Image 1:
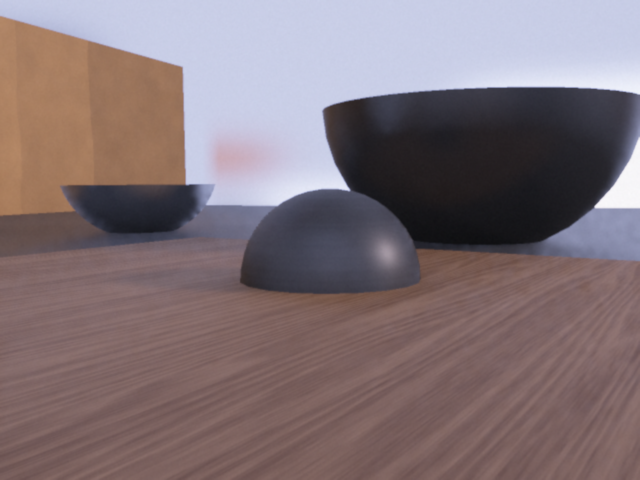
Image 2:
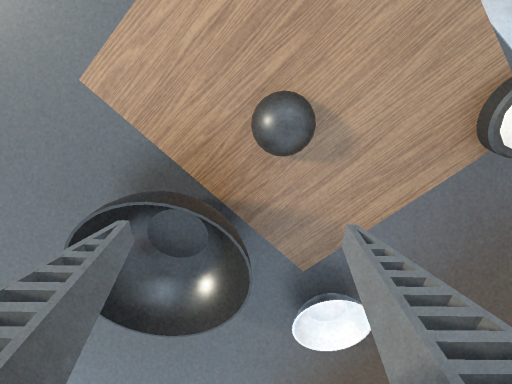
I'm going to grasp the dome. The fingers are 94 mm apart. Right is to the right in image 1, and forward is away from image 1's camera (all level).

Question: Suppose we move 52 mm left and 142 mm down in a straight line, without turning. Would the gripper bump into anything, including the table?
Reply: No
